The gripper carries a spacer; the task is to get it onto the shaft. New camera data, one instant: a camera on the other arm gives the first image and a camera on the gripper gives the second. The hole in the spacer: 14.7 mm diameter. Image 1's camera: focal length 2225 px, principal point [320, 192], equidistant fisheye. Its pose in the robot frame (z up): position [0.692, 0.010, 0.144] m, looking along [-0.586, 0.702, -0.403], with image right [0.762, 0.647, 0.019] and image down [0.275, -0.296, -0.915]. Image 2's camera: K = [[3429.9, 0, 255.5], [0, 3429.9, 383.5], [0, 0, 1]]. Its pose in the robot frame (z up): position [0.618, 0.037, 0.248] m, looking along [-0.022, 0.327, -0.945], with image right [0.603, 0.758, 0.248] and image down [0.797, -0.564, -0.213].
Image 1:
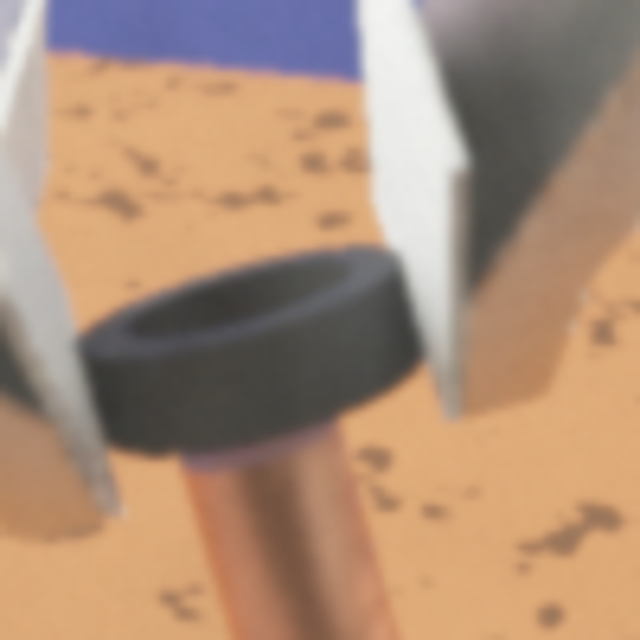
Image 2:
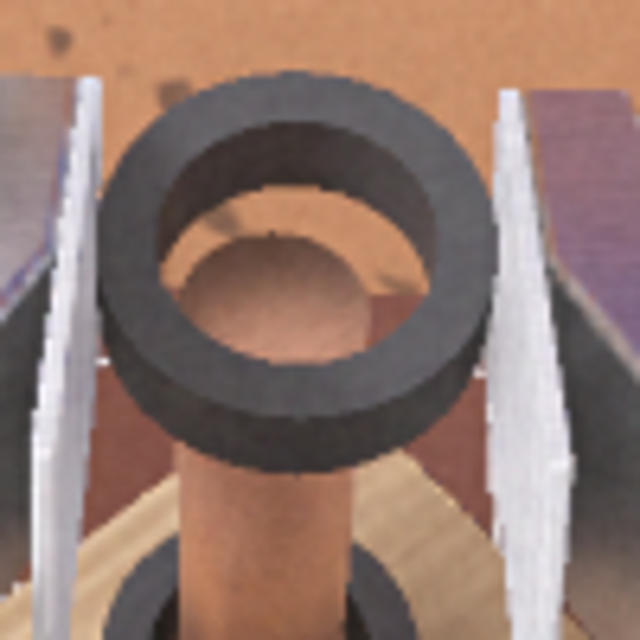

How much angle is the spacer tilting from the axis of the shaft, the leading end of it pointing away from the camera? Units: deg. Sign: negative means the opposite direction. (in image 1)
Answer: 0
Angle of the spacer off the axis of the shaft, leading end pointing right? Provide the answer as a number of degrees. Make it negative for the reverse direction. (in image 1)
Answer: 0
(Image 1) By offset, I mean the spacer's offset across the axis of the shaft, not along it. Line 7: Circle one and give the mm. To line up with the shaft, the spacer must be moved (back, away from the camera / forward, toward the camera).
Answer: Back, away from the camera, 1 mm
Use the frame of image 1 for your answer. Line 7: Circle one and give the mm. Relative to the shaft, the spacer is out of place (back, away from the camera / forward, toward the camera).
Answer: Forward, toward the camera, 1 mm
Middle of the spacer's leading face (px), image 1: [265, 397]
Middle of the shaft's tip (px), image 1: [259, 440]
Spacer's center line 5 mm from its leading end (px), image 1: [243, 322]
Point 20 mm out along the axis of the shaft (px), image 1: [173, 135]
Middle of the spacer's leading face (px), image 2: [293, 303]
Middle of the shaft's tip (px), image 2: [273, 314]
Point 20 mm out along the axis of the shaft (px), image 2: [280, 109]
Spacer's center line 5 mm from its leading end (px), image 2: [296, 255]
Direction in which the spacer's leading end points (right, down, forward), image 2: [-0.02, 0.48, 0.87]
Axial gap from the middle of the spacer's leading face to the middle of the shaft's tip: 3 mm
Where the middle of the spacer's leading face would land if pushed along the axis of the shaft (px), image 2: [292, 329]
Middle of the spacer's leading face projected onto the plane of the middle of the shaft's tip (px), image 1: [276, 439]
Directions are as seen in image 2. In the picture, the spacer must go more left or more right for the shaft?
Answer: More left
